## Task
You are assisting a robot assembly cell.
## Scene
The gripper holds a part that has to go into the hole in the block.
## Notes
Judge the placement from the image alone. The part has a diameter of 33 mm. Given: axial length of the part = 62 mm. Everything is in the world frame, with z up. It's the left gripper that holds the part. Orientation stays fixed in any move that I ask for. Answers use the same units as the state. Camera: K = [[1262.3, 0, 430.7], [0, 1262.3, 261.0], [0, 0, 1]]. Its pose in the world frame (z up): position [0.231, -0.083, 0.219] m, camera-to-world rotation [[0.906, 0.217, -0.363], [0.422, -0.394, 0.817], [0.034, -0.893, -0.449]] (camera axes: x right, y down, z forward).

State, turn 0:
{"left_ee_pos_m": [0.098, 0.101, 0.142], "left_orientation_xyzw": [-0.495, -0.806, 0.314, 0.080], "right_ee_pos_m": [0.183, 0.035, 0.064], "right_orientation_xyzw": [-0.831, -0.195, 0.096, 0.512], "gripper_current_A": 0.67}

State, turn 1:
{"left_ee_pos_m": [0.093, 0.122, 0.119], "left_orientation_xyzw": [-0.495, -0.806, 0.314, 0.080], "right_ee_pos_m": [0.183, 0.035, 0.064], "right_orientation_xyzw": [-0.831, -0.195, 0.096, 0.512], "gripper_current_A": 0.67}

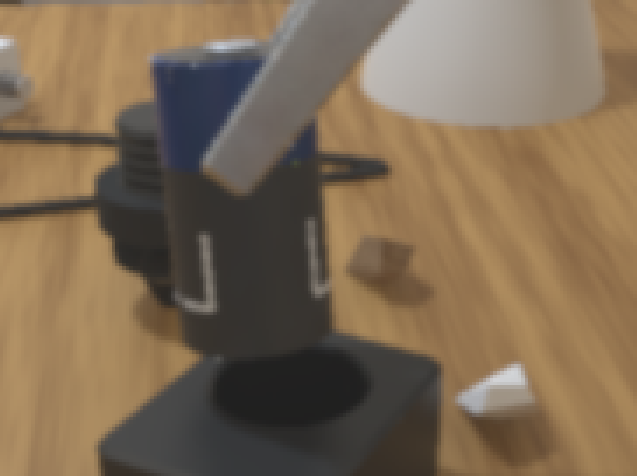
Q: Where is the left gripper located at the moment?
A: [0.093, 0.122, 0.119]
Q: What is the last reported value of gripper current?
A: 0.67 A
